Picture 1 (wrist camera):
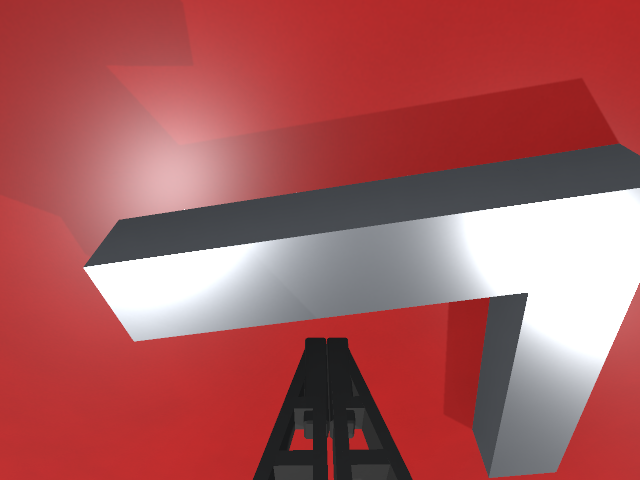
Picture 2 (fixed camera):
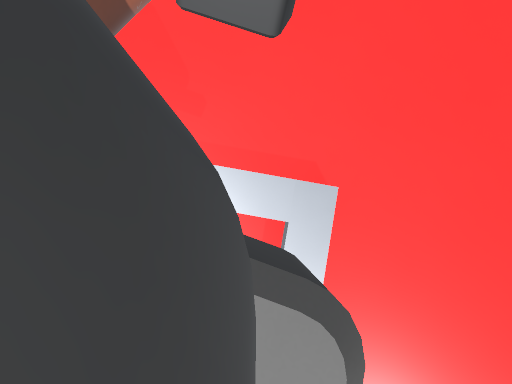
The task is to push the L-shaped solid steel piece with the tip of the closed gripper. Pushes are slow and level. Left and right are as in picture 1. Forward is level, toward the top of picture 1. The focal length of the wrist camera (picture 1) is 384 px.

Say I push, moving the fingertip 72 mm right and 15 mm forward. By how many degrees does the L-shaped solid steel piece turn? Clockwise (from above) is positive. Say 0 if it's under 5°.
0

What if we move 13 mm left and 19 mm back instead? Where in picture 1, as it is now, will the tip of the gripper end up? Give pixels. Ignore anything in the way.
(286, 383)

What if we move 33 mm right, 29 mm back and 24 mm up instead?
(442, 477)

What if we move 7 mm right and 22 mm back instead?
(347, 387)
